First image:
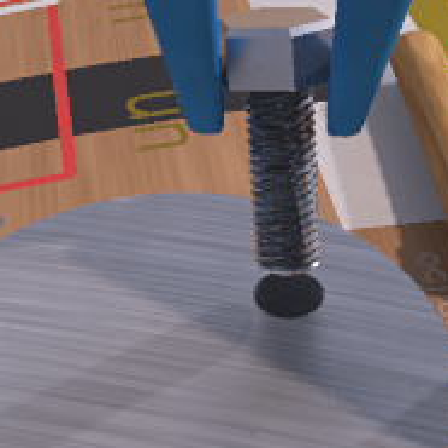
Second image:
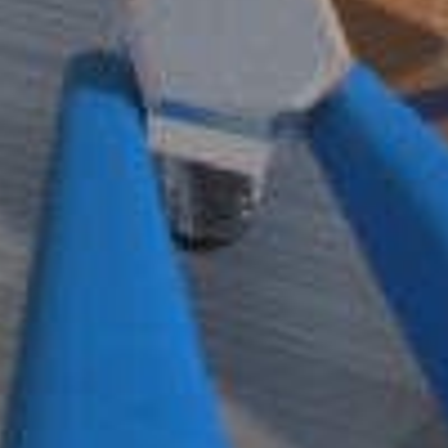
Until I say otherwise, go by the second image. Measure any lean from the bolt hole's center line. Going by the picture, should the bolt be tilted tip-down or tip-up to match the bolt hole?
tip-up

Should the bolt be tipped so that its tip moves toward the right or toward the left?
Its tip should move toward the left.

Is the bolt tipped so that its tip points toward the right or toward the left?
Its tip points toward the right.

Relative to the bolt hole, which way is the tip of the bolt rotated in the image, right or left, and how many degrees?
Right, 2 degrees
